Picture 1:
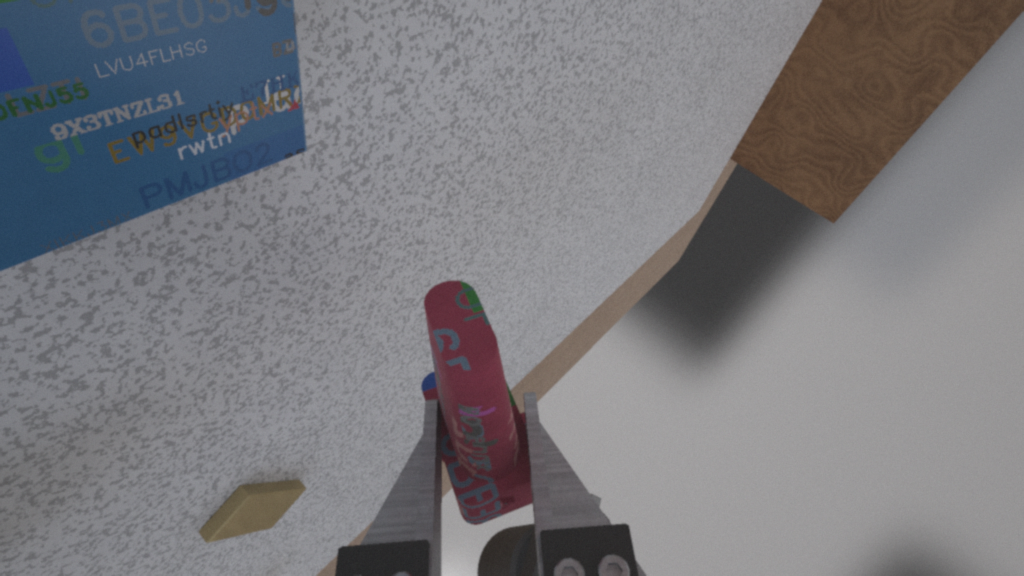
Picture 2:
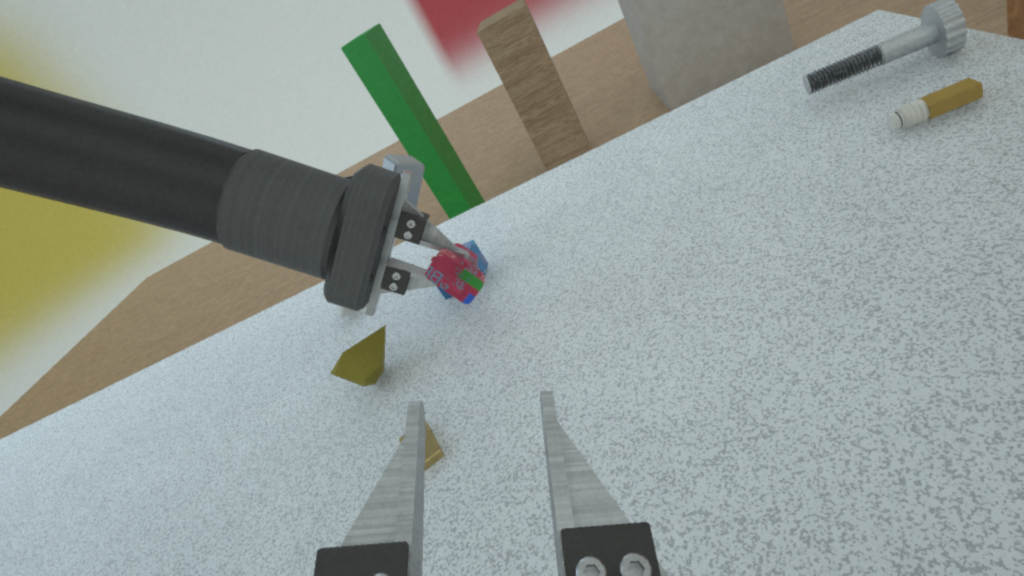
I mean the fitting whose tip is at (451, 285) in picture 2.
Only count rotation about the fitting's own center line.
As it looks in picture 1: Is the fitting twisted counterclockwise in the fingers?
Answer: Yes

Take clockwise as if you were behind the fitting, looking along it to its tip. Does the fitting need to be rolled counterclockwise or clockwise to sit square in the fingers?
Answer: Clockwise

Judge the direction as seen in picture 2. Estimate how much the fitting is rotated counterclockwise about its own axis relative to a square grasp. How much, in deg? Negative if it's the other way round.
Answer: -17.0

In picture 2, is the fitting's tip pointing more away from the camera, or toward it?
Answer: Toward

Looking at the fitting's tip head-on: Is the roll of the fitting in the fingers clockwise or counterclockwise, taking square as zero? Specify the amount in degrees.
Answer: 17.0° clockwise
